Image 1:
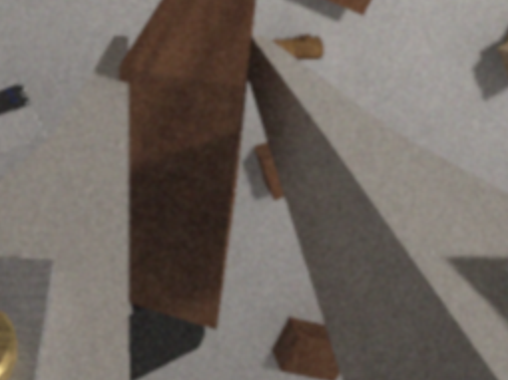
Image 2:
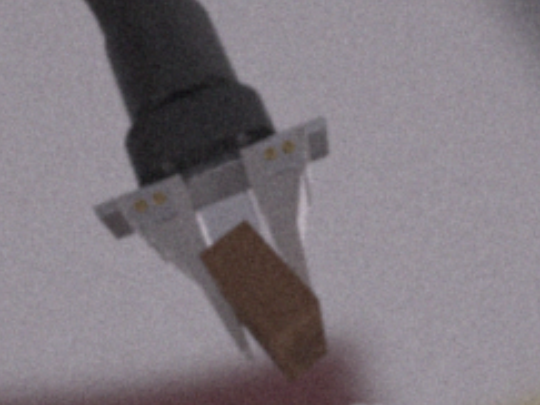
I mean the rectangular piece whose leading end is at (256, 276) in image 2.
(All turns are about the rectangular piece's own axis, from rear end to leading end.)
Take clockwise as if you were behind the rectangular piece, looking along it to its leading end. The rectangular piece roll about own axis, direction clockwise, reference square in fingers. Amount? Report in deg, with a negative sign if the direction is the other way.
18
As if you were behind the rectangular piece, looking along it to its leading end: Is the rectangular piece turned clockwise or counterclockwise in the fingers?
clockwise
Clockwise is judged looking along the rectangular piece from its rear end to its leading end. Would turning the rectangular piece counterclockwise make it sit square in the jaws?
yes
